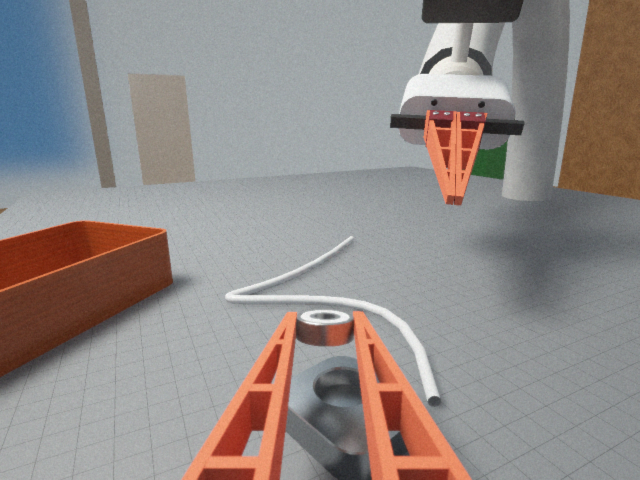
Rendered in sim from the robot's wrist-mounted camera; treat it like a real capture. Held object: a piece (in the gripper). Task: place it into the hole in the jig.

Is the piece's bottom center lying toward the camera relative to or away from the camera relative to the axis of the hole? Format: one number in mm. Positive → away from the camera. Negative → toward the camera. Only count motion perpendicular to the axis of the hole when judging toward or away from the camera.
2.9

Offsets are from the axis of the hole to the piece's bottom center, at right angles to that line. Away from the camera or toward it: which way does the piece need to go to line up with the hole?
toward

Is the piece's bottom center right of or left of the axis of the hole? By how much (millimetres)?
Left, 7.7 mm

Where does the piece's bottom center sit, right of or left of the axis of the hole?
Left

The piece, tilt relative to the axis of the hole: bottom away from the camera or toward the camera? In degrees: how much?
Toward, 13°

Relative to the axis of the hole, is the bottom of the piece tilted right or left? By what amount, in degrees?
Left, 1°

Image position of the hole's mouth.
(343, 385)

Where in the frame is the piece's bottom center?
(324, 336)

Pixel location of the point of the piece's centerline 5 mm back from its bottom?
(325, 324)

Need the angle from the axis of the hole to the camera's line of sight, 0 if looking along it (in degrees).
53°

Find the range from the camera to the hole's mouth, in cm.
17.1 cm

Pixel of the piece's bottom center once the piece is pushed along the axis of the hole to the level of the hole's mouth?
(325, 380)

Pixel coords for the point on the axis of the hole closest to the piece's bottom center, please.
(344, 341)
